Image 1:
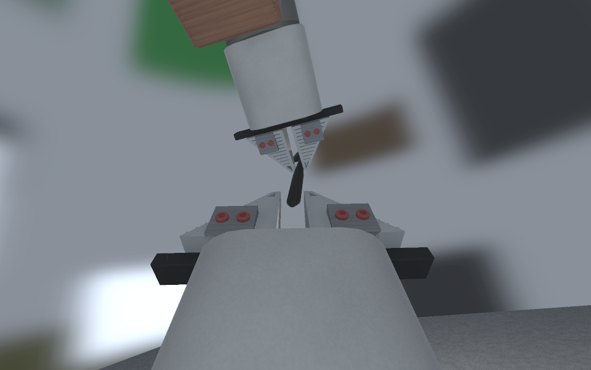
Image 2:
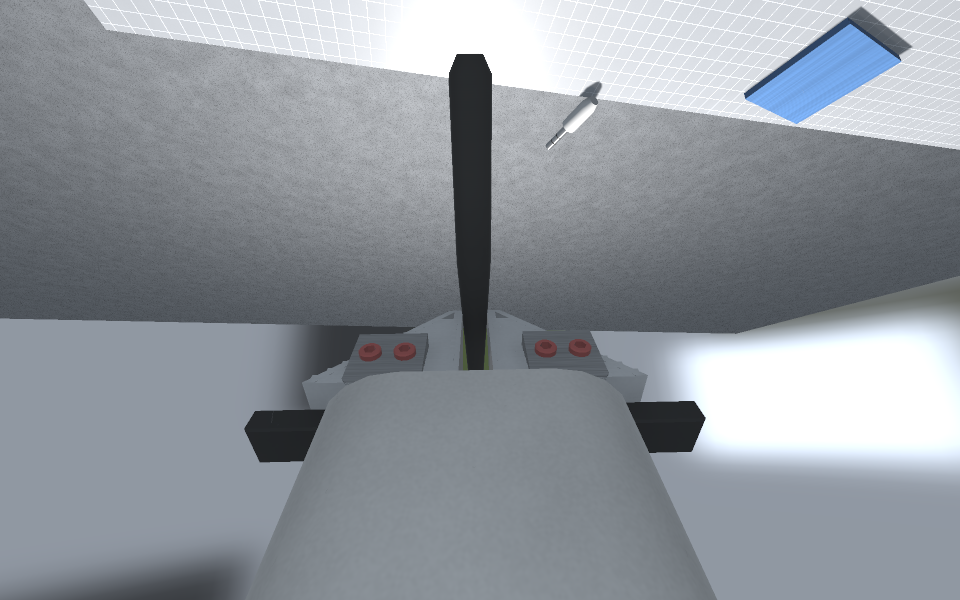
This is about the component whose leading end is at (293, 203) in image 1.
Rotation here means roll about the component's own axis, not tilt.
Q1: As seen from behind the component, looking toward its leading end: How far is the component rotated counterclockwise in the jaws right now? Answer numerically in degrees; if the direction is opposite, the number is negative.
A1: -18
